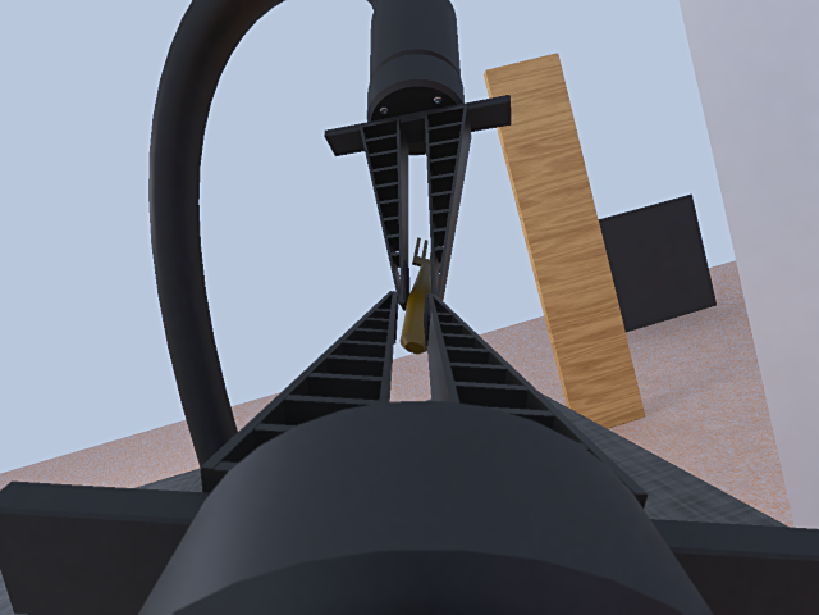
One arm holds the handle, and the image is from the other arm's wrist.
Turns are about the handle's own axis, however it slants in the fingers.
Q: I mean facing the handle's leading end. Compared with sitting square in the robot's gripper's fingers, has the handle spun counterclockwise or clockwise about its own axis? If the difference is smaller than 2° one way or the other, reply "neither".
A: clockwise
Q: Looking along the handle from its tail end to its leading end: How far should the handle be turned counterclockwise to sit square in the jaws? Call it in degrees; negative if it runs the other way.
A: -26
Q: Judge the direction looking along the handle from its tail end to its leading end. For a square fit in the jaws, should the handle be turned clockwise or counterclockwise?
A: clockwise
